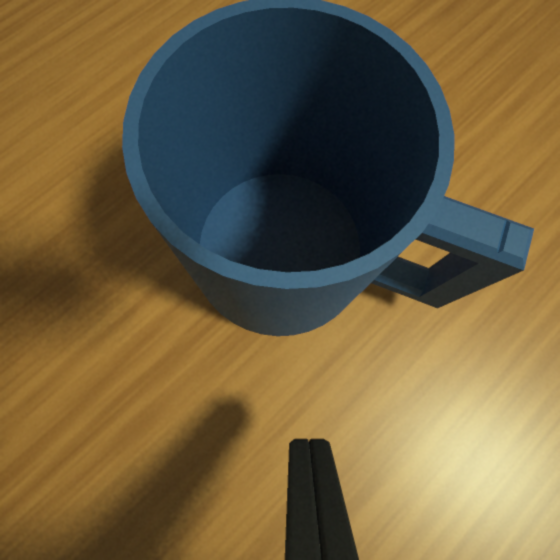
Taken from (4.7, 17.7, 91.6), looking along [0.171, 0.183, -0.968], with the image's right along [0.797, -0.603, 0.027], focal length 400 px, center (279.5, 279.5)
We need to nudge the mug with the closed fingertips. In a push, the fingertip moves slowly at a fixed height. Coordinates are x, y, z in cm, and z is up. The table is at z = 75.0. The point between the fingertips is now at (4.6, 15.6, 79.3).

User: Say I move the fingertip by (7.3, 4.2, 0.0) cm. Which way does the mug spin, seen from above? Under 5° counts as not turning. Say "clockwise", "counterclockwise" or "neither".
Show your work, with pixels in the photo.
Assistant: The push goes from (308, 448) to (400, 201).
In the photo, it goes mostly up.
The center of mass is at (299, 221). Projected to the push's height, it's at (300, 214).
The push's line passes right of the center of mass.
Pushing up, right of the center of mass, turns it counterclockwise.
Answer: counterclockwise

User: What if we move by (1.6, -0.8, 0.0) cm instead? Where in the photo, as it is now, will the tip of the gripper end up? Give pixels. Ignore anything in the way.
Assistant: (368, 435)

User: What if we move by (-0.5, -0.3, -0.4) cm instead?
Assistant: (299, 466)
